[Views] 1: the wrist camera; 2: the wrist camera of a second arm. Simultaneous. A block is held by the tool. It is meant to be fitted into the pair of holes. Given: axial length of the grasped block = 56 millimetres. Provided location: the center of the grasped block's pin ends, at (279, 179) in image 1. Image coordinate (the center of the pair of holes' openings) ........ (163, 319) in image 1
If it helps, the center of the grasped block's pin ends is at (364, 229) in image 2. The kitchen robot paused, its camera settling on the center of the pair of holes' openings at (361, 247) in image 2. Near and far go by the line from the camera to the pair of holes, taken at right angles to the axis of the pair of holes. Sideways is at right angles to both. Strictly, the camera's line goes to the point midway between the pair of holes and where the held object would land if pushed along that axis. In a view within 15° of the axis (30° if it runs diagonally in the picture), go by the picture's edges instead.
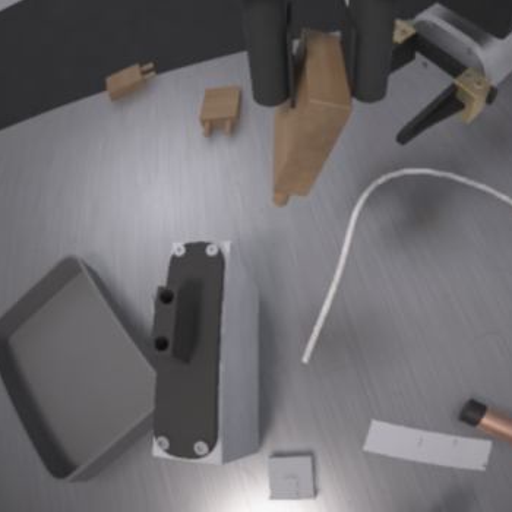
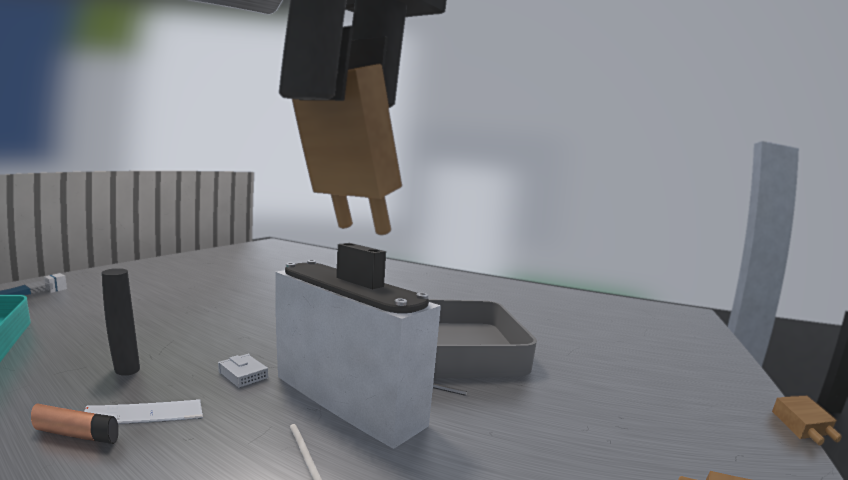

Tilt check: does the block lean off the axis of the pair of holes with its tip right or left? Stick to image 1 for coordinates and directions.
Left
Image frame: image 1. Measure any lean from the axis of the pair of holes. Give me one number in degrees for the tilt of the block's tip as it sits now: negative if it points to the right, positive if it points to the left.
+17°
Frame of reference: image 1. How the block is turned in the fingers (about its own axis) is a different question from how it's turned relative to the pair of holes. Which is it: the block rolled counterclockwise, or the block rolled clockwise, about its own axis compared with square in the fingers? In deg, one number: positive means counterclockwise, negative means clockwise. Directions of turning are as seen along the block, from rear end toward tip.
0
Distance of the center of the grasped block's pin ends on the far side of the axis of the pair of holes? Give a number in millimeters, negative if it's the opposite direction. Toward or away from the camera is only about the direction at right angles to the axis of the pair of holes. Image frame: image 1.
13.9
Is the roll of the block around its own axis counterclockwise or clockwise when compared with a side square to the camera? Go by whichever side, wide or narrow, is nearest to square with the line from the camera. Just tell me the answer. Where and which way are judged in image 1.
Counterclockwise
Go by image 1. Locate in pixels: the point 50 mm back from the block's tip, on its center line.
(319, 78)
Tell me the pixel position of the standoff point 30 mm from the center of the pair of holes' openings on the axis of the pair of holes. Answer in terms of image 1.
(126, 292)
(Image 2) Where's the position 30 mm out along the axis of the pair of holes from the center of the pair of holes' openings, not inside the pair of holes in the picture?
(364, 190)
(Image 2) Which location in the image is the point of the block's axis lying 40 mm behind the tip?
(340, 119)
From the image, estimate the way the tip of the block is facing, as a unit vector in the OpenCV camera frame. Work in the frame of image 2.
[0.15, 0.90, 0.42]
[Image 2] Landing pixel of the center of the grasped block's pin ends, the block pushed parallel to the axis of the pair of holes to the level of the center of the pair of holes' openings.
(361, 280)
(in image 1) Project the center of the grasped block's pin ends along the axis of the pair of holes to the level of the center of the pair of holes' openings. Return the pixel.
(285, 206)
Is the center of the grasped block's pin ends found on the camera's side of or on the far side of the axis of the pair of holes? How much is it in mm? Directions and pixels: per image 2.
Camera's side, 67.8 mm
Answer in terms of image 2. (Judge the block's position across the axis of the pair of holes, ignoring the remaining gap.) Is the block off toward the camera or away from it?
toward
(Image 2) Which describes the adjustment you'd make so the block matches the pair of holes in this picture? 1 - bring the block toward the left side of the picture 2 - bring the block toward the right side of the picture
1
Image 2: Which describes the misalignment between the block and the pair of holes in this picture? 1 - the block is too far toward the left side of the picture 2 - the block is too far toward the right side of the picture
2
